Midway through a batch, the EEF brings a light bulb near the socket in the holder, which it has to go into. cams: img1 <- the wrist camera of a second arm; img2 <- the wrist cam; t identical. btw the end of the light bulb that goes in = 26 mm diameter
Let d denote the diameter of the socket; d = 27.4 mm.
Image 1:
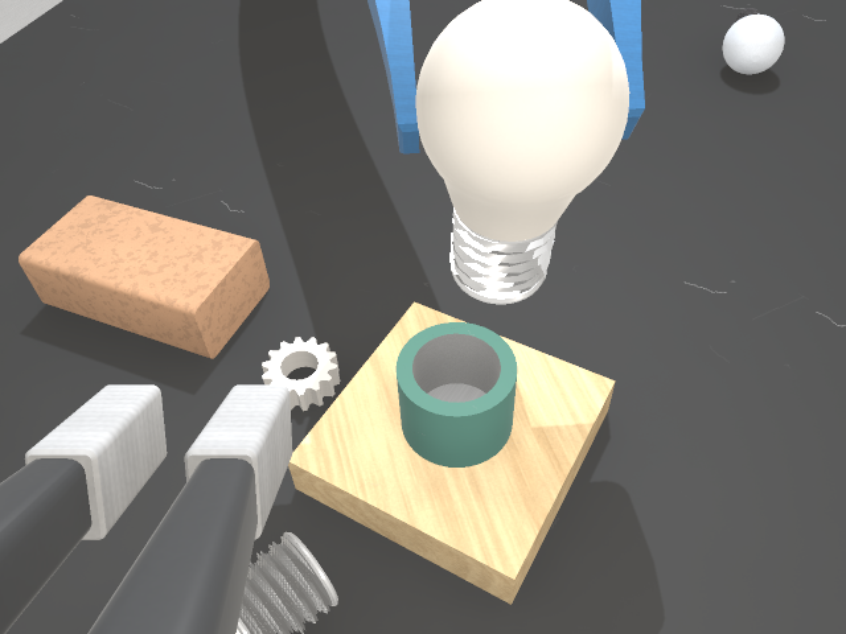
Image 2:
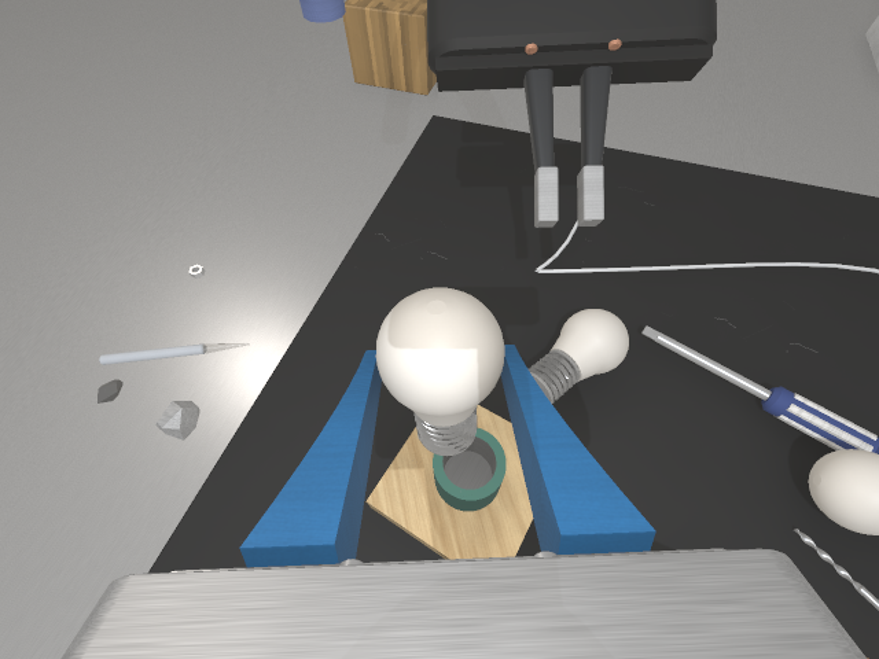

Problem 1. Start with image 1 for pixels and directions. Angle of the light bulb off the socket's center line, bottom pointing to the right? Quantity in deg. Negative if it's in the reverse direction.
-3
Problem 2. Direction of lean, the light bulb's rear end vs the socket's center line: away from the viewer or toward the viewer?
toward
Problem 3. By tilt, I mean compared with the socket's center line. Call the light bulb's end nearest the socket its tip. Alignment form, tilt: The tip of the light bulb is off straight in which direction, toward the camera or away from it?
The tip is off straight by 8° away from the camera.
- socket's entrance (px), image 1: (456, 366)
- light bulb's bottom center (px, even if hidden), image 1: (497, 267)
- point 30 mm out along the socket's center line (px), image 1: (456, 298)
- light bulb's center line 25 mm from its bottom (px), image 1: (506, 202)
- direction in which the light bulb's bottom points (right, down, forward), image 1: [0.00, 0.56, 0.83]
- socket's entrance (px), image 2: (469, 461)
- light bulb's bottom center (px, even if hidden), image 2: (447, 429)
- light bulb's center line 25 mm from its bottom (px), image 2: (444, 397)
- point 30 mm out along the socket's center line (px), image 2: (471, 442)
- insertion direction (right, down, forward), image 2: [0.02, 0.54, 0.84]
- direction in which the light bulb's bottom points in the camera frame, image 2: [0.06, 0.66, 0.75]
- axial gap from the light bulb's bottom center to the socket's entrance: 4.28 cm
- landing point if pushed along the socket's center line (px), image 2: (447, 458)
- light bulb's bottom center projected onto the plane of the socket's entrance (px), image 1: (492, 369)
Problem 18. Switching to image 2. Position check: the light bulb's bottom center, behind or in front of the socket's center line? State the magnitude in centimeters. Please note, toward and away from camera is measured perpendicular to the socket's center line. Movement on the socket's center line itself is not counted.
0.08 cm behind
